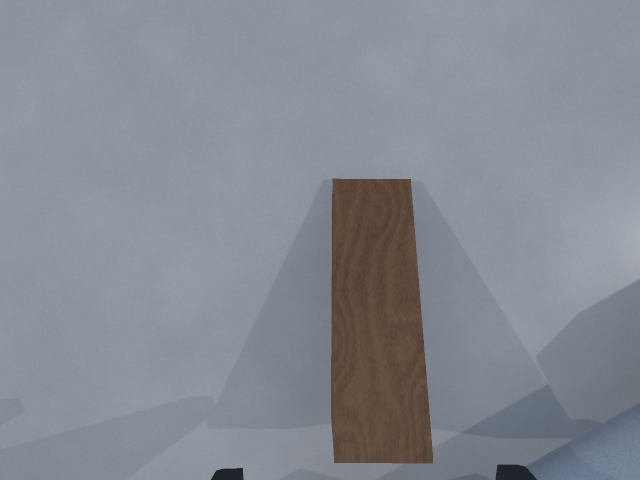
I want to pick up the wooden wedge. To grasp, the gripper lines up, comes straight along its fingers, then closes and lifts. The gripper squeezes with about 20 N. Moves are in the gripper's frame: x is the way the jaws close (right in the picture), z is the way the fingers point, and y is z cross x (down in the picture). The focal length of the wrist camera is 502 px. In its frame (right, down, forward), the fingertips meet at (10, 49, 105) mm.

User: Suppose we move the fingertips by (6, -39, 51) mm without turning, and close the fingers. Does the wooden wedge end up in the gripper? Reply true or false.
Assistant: false

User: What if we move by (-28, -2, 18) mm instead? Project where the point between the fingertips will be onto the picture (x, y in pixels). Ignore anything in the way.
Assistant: (245, 410)
